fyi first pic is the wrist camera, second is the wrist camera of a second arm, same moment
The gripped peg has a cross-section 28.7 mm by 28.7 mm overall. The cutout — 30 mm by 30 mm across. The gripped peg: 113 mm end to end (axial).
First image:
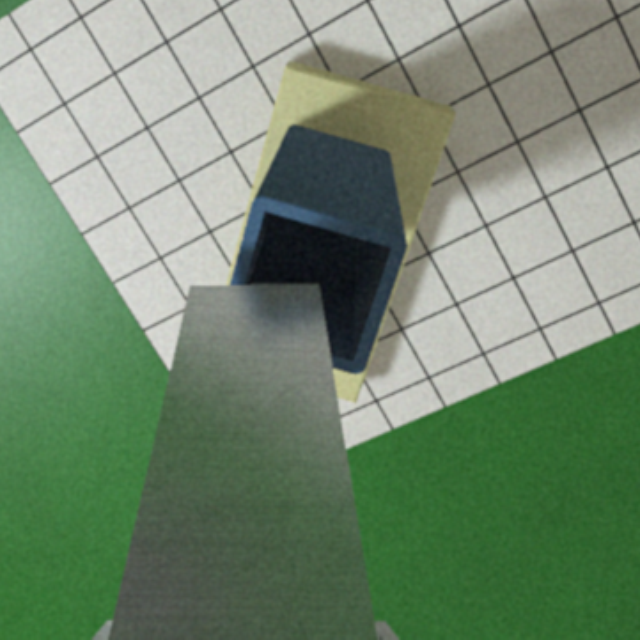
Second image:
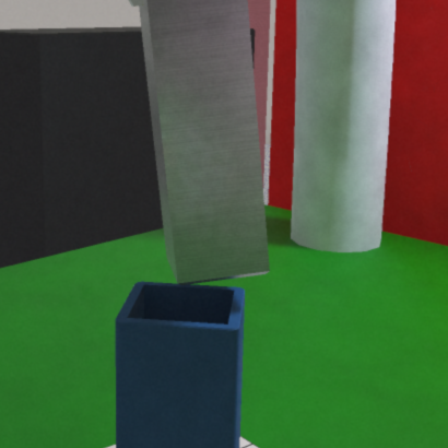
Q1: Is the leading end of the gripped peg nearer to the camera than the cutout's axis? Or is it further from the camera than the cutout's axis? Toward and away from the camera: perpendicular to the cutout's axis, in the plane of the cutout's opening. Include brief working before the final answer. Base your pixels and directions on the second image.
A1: The second image: tip at (216, 267), cutout at (183, 303)
The first image: tip at (254, 340), cutout at (309, 288)
Let g be the gap along the axis, d the offset away from the second image's camera, and s the offset to the right in the second image
s ≈ 10.2 mm
In the second image it looks 11.7 mm out along the axis: 0.94 g + 0.35 d - 0.01 s = 11.7
In the first image it looks 13.9 mm out along the axis: 0.37 g + 0.93 d - 0.03 s = 13.9
Solving: g = 8.1 mm, d = 12.1 mm
=> further
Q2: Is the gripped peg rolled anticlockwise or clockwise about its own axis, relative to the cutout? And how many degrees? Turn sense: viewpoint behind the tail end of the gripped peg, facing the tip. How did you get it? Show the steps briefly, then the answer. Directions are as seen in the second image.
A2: Across its tip, its midline runs from (175, 272) to (255, 262)
Matched to the cutout, that would run from (175, 269) to (256, 265)
So it's rolled about 15° anticlockwise
=> 15° anticlockwise
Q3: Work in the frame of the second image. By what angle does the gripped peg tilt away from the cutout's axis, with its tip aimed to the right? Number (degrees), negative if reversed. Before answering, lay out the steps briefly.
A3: Tip at (216, 267)
50 mm back along its center line: (201, 114)
If it were straight, that would be at (219, 113)
The difference has a component of 18.6 px to the left
At about 3.24 px/mm, that's 18.6 / 3.24 = 5.7 mm
Its tail end leans asin(5.7 / 50) = 7° that way, so its tip points to the right
=> +7
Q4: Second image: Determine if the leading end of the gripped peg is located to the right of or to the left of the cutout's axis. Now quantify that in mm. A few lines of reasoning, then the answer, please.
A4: Tip at (216, 267), cutout at (183, 303)
Gap along the axis ≈ 8.0 mm
Pushed straight in, it lands at (215, 290)
Its miss has a component of 31.9 px to the right
Scale that way ≈ 3.14 px/mm
Offset = 31.9 / 3.14 = 10.2 mm
=> 10.2 mm right
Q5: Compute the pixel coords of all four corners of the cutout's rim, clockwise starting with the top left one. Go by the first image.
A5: (264, 211), (391, 247), (353, 361), (232, 326)
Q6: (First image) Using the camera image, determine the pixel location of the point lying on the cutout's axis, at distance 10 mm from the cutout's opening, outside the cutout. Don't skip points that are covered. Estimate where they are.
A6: (307, 304)
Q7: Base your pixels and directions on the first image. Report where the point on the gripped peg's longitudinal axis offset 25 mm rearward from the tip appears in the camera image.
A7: (253, 398)
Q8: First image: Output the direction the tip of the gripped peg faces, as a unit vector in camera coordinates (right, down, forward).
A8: [0.01, -0.31, 0.95]
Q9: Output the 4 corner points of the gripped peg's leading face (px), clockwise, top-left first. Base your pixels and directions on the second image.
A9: (170, 261), (247, 251), (265, 274), (181, 285)
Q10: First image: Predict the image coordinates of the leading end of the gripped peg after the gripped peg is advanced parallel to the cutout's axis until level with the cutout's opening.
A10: (258, 326)
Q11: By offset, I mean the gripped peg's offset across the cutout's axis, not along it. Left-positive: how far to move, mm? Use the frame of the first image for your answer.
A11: -9.7 mm
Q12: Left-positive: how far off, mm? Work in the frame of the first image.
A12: 9.7 mm
